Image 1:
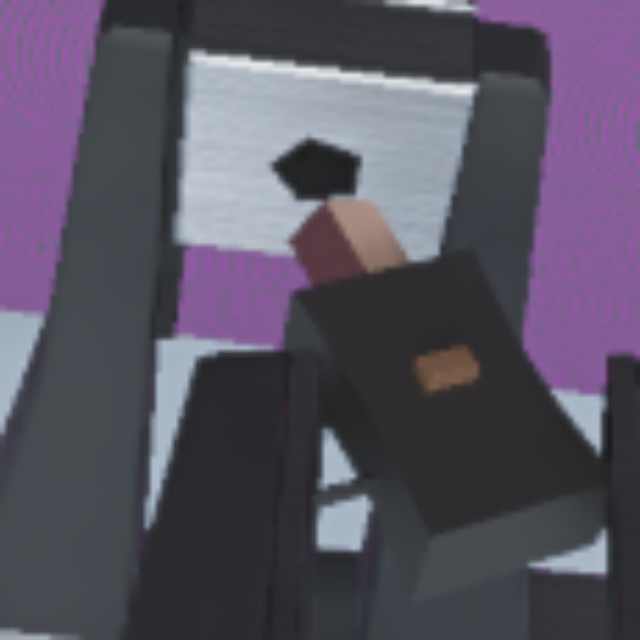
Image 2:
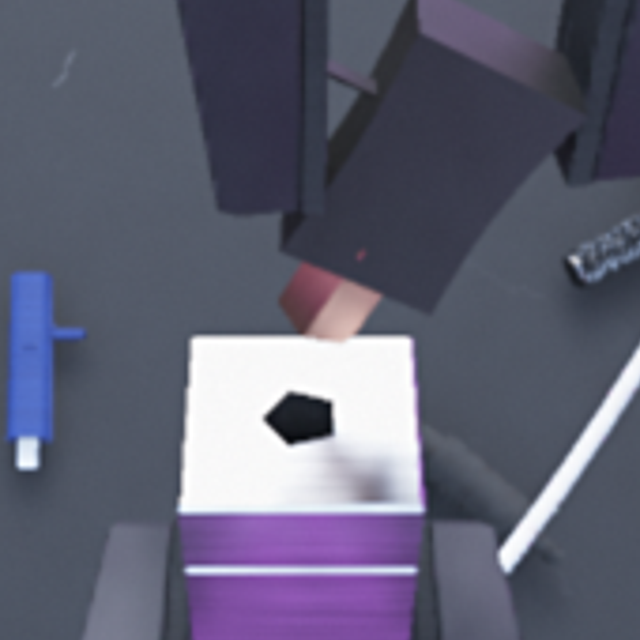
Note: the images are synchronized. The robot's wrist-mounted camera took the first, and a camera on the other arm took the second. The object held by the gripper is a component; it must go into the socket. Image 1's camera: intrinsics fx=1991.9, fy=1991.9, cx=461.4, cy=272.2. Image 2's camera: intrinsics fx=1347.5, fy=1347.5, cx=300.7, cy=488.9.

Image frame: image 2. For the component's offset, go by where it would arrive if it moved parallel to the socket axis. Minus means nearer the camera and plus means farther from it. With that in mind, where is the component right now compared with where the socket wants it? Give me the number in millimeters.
+3.3 mm

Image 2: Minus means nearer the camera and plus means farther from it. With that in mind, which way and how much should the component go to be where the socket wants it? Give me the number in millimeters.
-3.3 mm

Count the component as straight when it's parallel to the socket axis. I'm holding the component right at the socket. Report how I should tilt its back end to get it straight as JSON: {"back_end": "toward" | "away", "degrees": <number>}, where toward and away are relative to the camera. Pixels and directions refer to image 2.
{"back_end": "toward", "degrees": 2}

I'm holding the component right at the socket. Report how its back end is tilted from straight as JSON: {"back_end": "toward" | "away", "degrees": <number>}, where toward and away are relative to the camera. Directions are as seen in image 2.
{"back_end": "away", "degrees": 2}

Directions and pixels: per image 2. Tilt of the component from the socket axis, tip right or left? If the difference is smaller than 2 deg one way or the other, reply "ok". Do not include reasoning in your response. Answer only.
left

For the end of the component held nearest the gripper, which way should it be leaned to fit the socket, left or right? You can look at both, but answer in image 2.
left
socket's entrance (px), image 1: (318, 171)
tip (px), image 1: (331, 229)
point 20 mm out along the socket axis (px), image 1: (300, 392)
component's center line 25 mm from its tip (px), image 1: (500, 512)
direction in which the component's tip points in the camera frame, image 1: [-0.44, -0.70, 0.56]
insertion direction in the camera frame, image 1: [0.01, -0.75, 0.66]
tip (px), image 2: (314, 317)
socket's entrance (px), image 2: (301, 417)
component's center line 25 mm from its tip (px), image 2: (483, 74)
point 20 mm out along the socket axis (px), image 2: (301, 234)
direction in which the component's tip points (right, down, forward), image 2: [-0.46, 0.58, 0.68]
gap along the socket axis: 8.4 mm
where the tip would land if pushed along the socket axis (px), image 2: (313, 388)
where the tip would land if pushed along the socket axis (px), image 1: (338, 141)

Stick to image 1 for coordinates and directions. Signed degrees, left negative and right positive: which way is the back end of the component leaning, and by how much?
+27°
